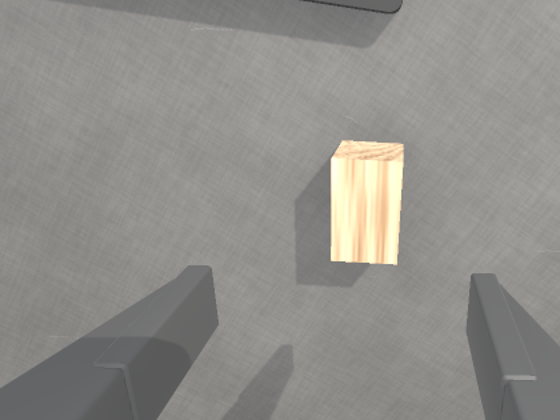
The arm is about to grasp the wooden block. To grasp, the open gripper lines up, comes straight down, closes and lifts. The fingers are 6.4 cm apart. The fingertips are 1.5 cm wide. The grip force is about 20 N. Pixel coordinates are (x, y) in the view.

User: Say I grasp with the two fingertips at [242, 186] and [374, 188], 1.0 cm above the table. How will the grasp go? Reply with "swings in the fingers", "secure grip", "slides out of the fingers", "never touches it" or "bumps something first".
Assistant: bumps something first
